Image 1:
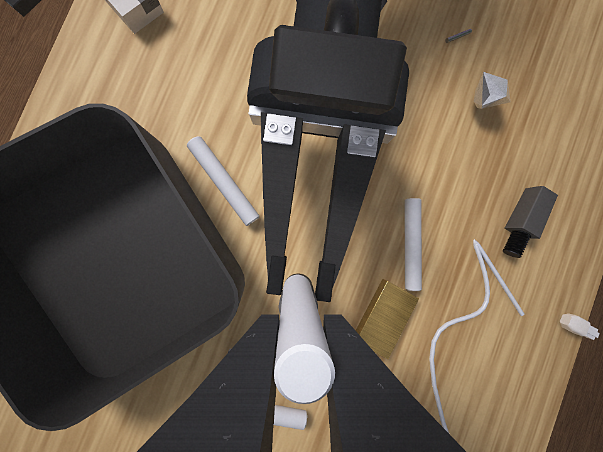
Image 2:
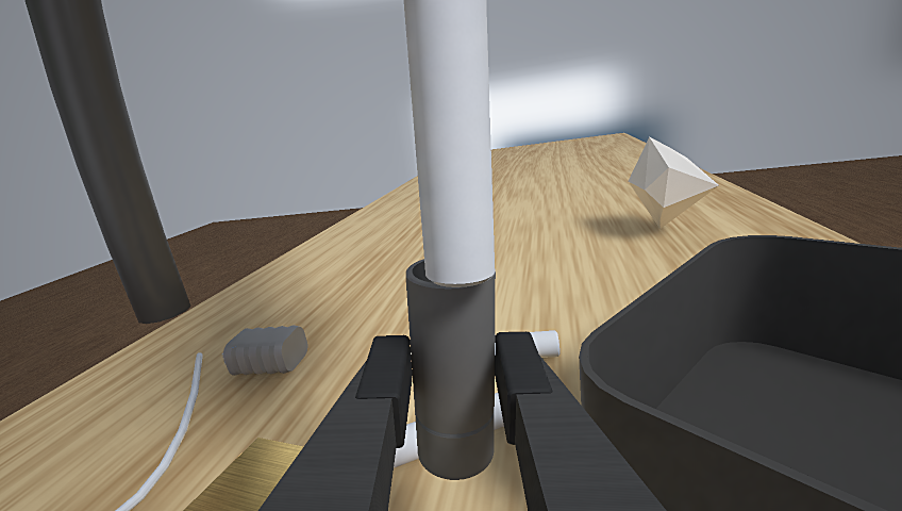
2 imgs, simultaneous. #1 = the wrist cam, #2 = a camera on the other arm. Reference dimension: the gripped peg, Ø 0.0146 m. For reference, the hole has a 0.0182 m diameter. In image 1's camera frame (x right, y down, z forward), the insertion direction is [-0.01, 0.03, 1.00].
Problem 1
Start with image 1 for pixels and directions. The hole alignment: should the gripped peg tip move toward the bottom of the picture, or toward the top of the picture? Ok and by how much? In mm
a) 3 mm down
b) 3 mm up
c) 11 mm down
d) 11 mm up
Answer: c
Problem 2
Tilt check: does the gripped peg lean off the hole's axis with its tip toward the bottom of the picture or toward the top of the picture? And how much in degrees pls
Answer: up, 3°
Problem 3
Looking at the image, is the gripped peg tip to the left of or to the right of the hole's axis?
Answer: left
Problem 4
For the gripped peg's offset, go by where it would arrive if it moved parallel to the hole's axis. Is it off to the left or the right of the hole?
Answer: left
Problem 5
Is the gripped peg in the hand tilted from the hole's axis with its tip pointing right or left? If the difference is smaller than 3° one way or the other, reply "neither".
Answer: neither
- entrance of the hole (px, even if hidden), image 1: (298, 306)
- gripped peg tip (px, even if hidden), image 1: (297, 287)
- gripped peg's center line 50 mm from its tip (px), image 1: (300, 322)
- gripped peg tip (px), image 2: (460, 276)
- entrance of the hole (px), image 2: (450, 269)
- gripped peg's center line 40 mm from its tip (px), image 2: (449, 72)
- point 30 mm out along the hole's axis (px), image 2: (446, 137)
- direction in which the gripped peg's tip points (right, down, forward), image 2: [0.06, 0.96, 0.27]
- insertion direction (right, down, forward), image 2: [0.03, 0.94, 0.33]
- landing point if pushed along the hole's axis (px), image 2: (460, 286)
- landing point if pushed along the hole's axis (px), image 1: (297, 287)
